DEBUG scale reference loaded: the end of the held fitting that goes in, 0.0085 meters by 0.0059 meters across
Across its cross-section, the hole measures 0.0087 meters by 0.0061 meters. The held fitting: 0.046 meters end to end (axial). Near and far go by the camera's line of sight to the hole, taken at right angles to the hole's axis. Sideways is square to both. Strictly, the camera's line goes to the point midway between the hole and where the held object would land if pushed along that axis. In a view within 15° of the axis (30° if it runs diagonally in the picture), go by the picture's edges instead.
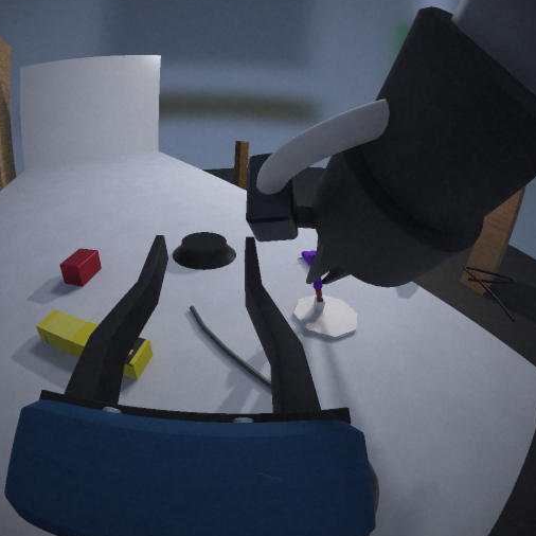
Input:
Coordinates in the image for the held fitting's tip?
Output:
x=319, y=295
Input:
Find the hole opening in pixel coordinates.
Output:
x=320, y=299
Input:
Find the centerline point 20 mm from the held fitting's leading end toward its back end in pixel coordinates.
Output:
x=316, y=277
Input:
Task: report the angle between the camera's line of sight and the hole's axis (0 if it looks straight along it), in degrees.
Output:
56
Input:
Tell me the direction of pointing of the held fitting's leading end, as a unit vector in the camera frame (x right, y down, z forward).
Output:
[0.24, 0.91, 0.34]
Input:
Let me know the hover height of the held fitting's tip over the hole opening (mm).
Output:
3.3
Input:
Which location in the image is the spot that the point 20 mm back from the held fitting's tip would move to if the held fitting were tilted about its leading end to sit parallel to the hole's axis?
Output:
x=323, y=278
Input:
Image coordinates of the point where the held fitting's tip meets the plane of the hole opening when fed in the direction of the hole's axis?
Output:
x=318, y=298
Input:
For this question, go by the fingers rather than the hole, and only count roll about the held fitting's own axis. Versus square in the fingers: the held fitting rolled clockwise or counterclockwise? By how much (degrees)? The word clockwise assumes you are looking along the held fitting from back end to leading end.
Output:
Can't tell exactly from this view: somewhere between 51 degrees clockwise and 2 degrees counterclockwise. I'd look again from closer, or from another side.
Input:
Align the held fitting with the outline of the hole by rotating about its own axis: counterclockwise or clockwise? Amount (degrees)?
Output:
Can't tell exactly from this view: somewhere between 3 degrees clockwise and 50 degrees counterclockwise. A closer look or another angle would help.
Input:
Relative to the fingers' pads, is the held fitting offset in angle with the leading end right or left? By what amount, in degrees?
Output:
17 degrees right
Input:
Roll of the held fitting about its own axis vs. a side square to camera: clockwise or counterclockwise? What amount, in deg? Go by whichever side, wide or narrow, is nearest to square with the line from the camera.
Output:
Unclear from this view: somewhere between 25 degrees clockwise and 28 degrees counterclockwise. I'd look again from closer, or from another side.
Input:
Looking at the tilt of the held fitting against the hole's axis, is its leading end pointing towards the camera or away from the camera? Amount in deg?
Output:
2 degrees towards
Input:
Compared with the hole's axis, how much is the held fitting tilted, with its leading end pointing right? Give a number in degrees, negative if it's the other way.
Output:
19
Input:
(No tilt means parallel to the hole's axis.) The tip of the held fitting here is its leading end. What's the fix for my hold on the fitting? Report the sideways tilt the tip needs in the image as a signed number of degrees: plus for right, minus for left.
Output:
-19°
